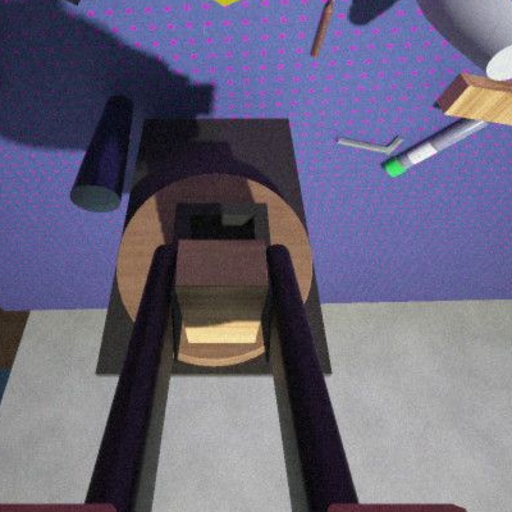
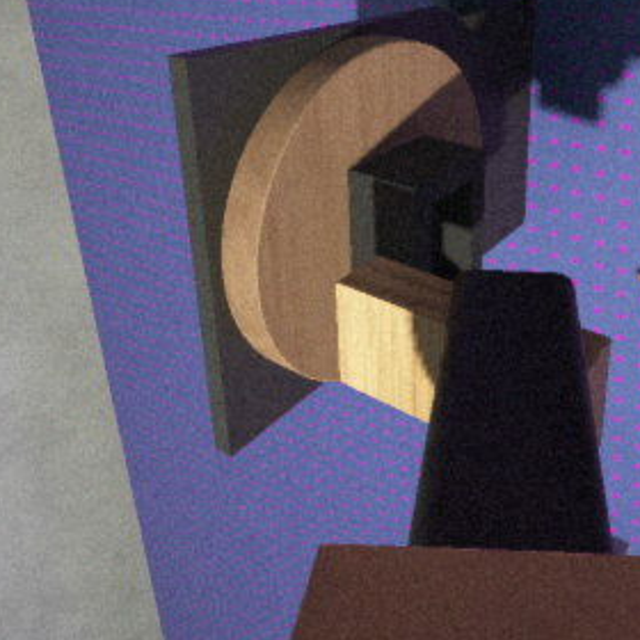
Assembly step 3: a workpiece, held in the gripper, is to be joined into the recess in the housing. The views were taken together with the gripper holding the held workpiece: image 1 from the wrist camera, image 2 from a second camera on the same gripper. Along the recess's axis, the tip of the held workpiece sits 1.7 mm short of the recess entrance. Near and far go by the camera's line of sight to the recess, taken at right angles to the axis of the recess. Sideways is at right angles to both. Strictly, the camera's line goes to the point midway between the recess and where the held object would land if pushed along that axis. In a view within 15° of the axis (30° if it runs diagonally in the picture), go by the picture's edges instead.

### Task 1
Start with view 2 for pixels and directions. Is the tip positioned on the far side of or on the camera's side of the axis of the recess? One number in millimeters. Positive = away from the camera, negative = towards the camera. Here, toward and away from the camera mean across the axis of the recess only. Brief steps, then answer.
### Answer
View 2: tip at (358, 317), recess at (452, 243)
View 1: tip at (221, 324), recess at (221, 233)
Let g be the gap along the axis, d the offset away from view 2's camera, and s the offset downward in view 2
s ≈ 23.3 mm
In view 2 it looks -14.3 mm out along the axis: 0.87 g + 0.49 d - 0.04 s = -14.3
In view 1 it looks 0.0 mm across the axis (right is positive): 0.6 d + 0.8 s = 0.0
Solving: g = 2.1 mm, d = -31.1 mm
Answer: -31.1
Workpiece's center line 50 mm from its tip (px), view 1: (221, 269)
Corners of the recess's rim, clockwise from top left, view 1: (189, 215), (253, 214), (256, 253), (187, 253)
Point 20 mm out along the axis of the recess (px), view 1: (221, 209)
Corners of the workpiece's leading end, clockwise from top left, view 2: (334, 282), (376, 255), (379, 348), (339, 380)
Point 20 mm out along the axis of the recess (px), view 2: (518, 264)
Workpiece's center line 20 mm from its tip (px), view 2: (434, 348)
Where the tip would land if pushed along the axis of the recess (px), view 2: (352, 314)
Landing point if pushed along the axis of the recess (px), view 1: (221, 325)

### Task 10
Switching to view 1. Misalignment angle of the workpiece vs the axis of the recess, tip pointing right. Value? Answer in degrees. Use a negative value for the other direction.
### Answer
0
